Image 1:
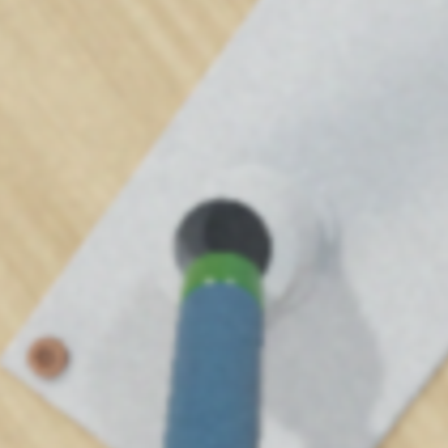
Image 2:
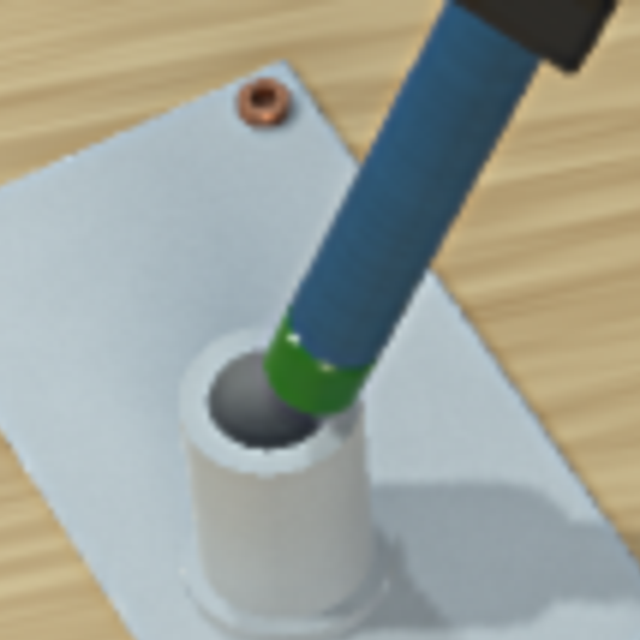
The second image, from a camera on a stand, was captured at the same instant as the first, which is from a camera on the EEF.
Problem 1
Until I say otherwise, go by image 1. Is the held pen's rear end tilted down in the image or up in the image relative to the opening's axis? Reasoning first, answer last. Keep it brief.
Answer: Leading end at (222, 287)
30 mm back along its center line: (214, 409)
If it were straight, that would be at (176, 316)
The difference has a component of 94.6 px down in the image
At about 9.32 px/mm, that's 94.6 / 9.32 = 10.2 mm
Its rear end leans asin(10.2 / 30) = 20° that way, so its leading end points up in the image
Final answer: Down
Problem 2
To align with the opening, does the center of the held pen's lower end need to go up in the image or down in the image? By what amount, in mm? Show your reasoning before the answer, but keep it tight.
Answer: Leading end at (222, 287), opening at (222, 247)
Gap along the axis ≈ 4.7 mm
Pushed straight in, it lands at (228, 283)
Its miss has a component of 35.1 px down in the image
Scale that way ≈ 8.07 px/mm
Offset = 35.1 / 8.07 = 4.3 mm
Final answer: Up, 4.3 mm
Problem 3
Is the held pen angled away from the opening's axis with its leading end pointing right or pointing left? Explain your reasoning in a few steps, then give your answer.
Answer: Leading end at (222, 287)
30 mm back along its center line: (214, 409)
If it were straight, that would be at (176, 316)
The difference has a component of 33.7 px right
At about 9.37 px/mm, that's 33.7 / 9.37 = 3.6 mm
Its rear end leans asin(3.6 / 30) = 7° that way, so its leading end points left
Final answer: Left
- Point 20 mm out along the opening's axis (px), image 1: (194, 262)
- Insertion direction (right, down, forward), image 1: [0.13, -0.16, 0.98]
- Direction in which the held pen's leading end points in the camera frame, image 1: [0.00, -0.49, 0.87]
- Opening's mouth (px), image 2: (270, 399)
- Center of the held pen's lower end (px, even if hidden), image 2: (310, 377)
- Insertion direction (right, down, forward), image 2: [0.03, 0.45, 0.89]
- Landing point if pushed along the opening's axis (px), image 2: (313, 407)
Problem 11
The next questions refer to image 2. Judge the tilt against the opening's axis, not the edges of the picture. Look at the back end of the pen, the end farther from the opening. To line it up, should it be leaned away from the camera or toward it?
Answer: Away
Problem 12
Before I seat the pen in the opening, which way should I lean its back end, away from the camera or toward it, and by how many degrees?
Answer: Away from the camera, by 4 degrees.
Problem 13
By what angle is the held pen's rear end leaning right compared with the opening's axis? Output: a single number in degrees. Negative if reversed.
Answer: +21
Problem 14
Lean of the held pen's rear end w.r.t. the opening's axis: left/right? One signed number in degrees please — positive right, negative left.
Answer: +21
